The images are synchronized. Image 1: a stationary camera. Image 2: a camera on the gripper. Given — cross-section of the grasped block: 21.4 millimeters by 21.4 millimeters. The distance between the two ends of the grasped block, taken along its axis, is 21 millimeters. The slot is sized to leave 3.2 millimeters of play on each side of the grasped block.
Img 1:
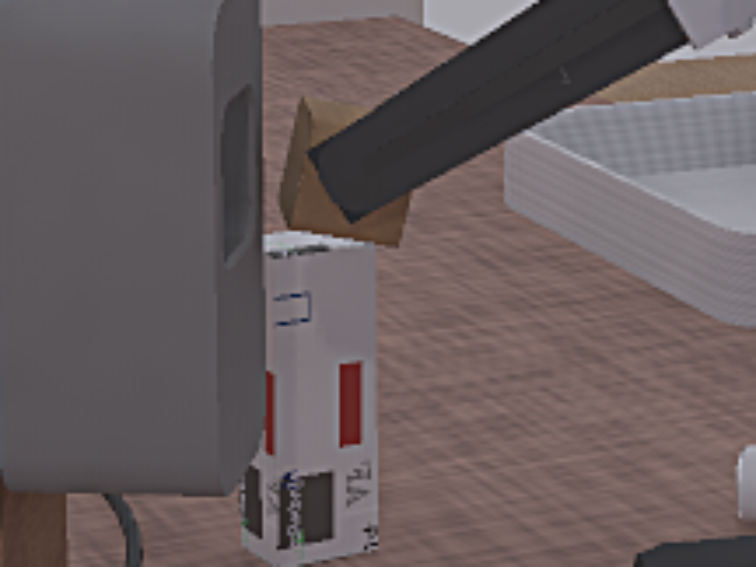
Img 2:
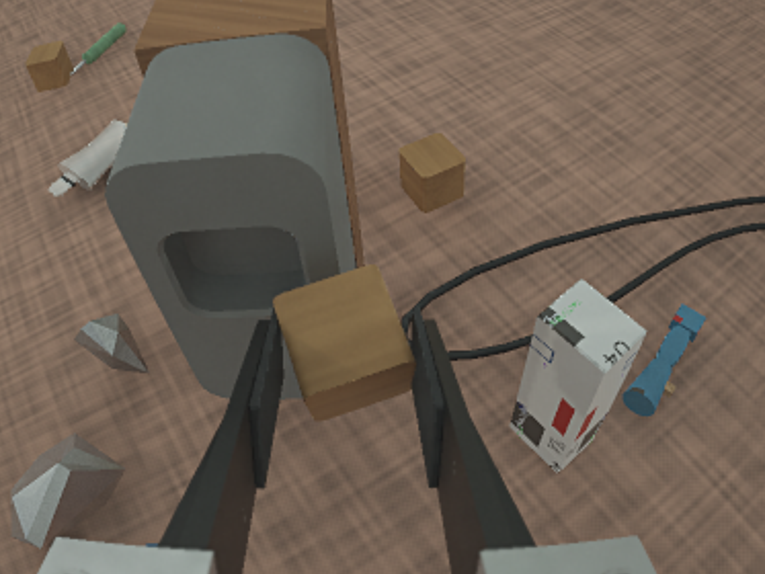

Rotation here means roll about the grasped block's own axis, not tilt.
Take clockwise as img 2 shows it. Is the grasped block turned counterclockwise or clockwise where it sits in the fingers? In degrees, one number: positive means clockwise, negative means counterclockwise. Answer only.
-4.3
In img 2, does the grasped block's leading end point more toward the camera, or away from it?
away
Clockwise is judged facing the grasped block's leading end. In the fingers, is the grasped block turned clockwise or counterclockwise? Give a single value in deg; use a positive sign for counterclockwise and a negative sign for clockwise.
-4.3
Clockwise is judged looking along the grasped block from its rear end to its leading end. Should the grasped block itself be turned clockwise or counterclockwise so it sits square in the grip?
clockwise
